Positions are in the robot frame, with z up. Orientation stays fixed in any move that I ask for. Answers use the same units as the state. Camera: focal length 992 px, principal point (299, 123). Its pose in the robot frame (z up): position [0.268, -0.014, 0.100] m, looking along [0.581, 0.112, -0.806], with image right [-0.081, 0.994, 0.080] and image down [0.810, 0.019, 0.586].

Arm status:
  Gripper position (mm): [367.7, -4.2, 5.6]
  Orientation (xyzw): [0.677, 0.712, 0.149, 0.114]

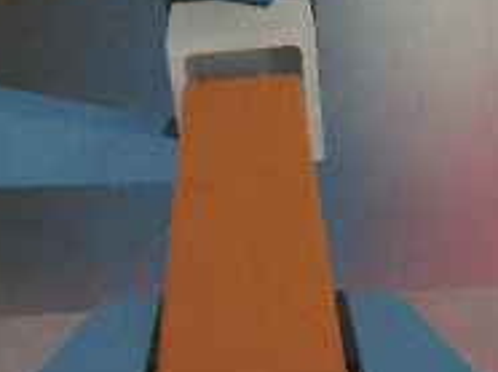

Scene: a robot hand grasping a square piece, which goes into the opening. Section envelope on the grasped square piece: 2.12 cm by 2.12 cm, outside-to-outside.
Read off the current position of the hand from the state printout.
[367.7, -4.2, 5.6]
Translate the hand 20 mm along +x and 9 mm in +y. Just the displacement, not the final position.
[20.0, 9.0, 0.0]
